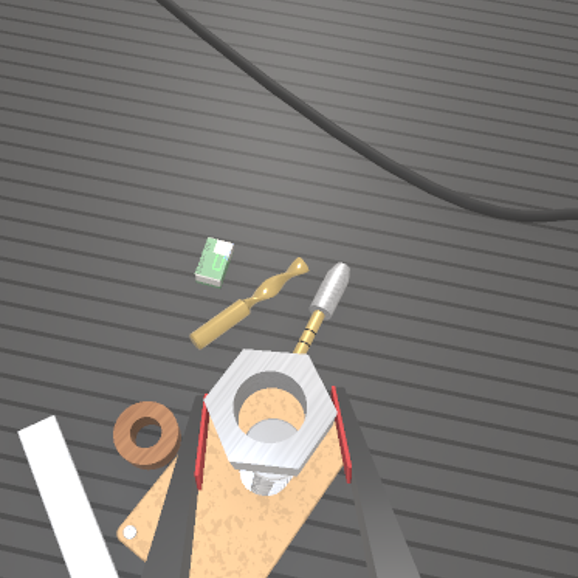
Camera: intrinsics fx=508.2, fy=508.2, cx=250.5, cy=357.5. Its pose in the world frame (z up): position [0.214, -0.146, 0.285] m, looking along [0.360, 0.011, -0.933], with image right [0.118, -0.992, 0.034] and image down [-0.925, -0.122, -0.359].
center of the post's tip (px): [273, 448]
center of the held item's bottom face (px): [271, 420]
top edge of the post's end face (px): [273, 419]
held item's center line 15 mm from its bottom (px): [270, 410]
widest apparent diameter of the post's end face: 59 px
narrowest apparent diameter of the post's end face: 58 px
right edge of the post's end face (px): [302, 448]
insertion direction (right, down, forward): [-0.03, 0.36, 0.93]
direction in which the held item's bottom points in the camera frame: [0.07, 0.34, 0.94]
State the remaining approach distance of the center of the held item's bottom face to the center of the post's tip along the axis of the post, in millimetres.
Can't tell exactly when looking along the axis: about 0 to 17 mm. A side view would help.
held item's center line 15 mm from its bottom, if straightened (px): [274, 409]
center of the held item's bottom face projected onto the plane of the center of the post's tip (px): [270, 423]
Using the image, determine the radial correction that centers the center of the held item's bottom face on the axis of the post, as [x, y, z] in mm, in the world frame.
[-9.3, -2.1, 0.0]
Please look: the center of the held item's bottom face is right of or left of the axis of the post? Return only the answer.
left
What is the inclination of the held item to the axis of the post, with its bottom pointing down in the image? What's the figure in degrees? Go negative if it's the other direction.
-1.3
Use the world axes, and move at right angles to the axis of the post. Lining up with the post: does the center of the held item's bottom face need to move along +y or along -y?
-y
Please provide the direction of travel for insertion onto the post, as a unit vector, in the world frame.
[0.00, 0.00, -1.00]
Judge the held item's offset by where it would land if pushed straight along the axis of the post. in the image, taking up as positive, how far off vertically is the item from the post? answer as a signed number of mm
+9.5 mm
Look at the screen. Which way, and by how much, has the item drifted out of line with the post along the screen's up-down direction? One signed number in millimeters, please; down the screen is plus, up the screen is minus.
-9.5 mm
